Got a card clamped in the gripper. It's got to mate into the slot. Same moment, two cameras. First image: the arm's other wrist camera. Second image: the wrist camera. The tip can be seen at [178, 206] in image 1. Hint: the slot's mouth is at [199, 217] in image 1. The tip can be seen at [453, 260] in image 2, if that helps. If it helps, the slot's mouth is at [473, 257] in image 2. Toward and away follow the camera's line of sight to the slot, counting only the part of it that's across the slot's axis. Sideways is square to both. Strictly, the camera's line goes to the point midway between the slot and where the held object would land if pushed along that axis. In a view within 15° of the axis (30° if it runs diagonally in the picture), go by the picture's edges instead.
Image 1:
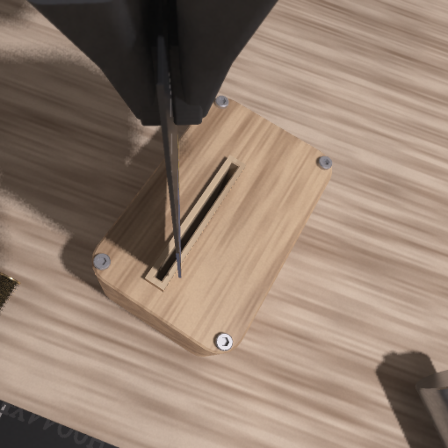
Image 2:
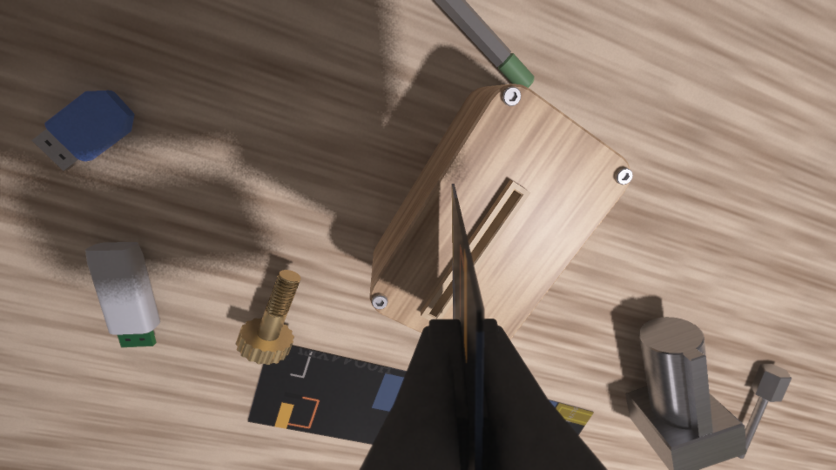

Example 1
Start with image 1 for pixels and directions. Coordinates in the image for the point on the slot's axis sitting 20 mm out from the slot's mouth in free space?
[208, 194]
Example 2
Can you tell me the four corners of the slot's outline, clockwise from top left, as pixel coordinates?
[231, 161], [238, 165], [161, 281], [153, 276]
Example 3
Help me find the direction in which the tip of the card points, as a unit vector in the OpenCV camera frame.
[0.02, 0.39, 0.92]
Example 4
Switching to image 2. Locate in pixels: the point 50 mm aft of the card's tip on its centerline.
[461, 341]
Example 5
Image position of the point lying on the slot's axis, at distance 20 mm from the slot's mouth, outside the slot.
[487, 282]
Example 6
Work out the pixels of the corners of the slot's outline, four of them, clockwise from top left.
[514, 190], [521, 195], [436, 317], [429, 314]
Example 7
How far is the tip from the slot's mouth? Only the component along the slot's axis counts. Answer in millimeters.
5.7 mm
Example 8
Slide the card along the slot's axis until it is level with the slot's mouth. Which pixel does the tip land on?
[451, 254]
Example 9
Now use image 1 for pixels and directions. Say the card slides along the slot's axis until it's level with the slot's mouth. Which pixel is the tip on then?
[177, 212]
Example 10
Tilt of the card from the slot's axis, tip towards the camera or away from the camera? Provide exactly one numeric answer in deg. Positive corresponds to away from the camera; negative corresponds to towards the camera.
-1
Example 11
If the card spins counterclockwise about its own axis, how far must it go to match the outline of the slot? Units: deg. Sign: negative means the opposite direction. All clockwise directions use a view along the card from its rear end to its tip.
-33
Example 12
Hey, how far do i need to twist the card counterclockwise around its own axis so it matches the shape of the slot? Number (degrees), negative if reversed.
-33
